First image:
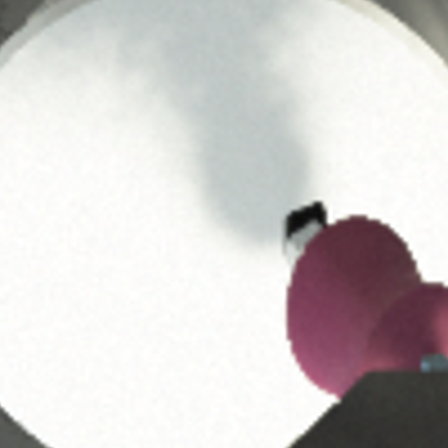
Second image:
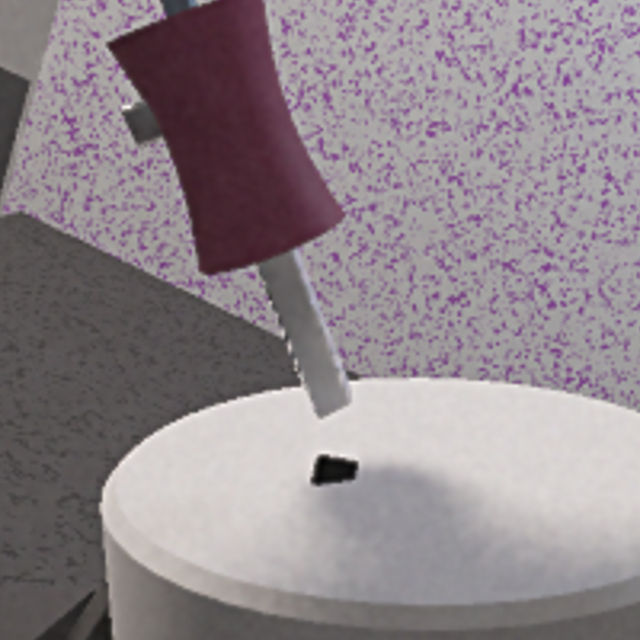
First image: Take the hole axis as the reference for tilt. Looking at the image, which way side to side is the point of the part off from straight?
Left
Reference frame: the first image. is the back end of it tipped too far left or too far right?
right
